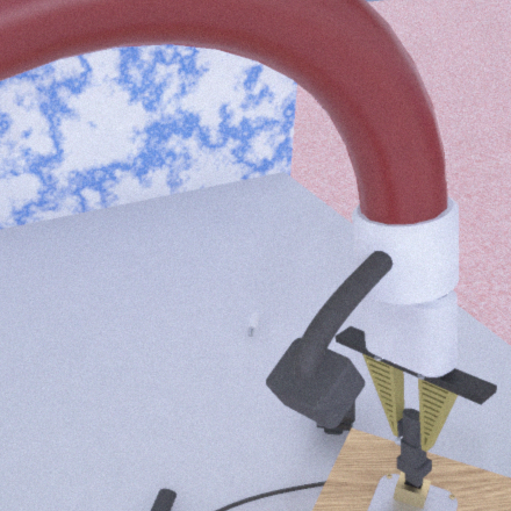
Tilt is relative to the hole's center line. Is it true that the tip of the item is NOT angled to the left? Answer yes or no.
yes

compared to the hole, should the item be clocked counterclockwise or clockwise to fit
counterclockwise

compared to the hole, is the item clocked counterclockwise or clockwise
clockwise

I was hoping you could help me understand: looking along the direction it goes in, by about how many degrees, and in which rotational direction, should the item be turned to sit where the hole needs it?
25° counterclockwise
